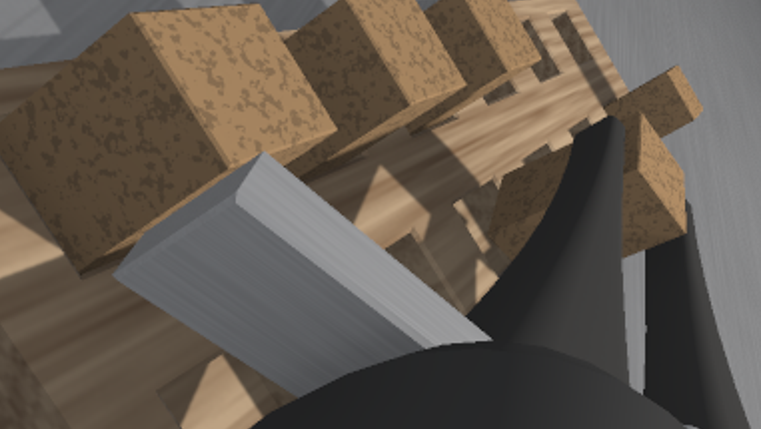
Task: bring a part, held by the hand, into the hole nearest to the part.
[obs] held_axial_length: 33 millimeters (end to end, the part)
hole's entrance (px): (499, 228)
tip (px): (520, 232)
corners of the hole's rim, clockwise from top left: (454, 203), (494, 177), (538, 250), (504, 284)
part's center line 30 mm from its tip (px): (647, 177)
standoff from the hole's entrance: 5.5 mm
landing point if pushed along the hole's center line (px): (499, 243)
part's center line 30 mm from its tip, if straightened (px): (642, 167)
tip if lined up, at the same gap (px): (519, 217)
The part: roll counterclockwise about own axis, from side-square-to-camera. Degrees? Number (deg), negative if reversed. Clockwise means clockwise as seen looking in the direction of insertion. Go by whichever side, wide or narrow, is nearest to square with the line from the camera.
35
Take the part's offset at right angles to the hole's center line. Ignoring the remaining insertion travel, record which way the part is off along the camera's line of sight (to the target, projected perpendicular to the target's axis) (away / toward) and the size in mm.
Toward, 2.8 mm
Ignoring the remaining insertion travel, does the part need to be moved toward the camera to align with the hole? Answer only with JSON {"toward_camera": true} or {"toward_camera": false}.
{"toward_camera": false}
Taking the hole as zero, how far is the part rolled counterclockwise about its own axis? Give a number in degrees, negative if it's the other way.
26
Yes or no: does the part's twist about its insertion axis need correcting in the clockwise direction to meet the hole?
Yes
